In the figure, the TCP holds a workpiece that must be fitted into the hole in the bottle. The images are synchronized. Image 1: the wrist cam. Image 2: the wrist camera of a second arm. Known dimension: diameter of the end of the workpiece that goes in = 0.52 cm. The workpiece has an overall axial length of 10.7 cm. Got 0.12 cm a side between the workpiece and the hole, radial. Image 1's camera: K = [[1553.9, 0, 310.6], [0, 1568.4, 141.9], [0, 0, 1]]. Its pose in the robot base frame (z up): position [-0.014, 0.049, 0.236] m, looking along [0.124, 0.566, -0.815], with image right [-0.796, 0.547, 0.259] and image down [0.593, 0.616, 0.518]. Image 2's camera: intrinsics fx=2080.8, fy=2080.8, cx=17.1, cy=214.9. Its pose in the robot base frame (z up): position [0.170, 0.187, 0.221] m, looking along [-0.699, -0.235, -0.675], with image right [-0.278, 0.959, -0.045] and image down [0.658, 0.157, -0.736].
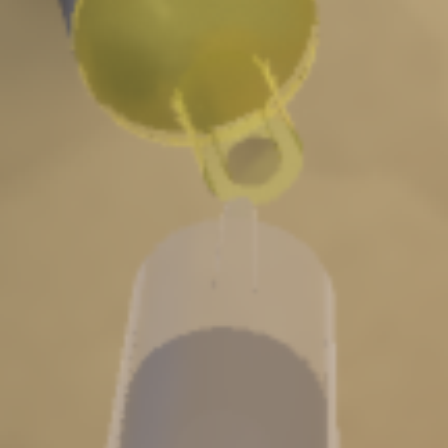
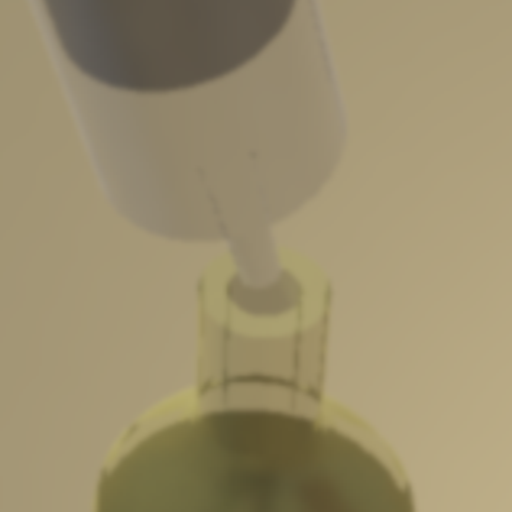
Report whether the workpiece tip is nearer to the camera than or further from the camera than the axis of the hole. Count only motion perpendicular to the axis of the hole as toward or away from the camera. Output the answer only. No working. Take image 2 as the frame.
Nearer

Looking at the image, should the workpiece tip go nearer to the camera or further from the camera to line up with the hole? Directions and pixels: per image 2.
Further

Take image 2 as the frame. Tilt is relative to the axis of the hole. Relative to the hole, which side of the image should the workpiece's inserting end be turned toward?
Left

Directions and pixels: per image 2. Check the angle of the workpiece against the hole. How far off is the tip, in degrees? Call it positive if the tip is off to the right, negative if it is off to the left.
+12°

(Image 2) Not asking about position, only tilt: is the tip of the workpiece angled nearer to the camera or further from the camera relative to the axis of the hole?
Further
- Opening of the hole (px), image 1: (253, 161)
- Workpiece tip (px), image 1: (239, 210)
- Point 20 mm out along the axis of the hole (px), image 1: (291, 250)
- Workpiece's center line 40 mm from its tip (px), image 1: (225, 415)
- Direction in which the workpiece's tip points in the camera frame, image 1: [0.00, -0.50, 0.87]
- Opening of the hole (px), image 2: (264, 290)
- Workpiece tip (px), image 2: (260, 271)
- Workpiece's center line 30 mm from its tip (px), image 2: (197, 69)
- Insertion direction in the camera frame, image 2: [0.04, 0.74, 0.68]
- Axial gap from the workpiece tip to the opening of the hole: 6.8 mm
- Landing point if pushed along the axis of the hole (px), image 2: (258, 318)
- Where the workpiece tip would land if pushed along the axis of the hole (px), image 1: (228, 182)

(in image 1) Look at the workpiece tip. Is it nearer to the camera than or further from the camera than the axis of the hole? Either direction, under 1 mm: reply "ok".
Further

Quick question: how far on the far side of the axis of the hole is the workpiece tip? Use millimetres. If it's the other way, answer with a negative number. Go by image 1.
1.4

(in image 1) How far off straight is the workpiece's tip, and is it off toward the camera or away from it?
7°, away from the camera
